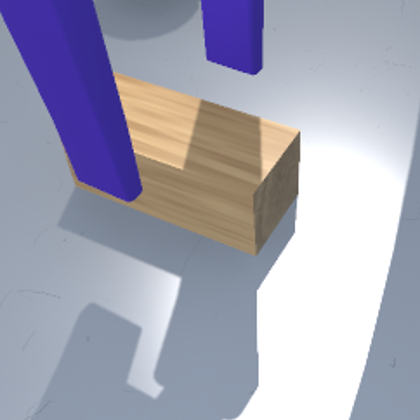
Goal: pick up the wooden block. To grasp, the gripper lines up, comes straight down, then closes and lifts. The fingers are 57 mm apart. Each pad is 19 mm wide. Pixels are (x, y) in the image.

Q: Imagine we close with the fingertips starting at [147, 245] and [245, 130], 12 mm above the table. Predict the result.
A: It's held firmly, and lifts cleanly.
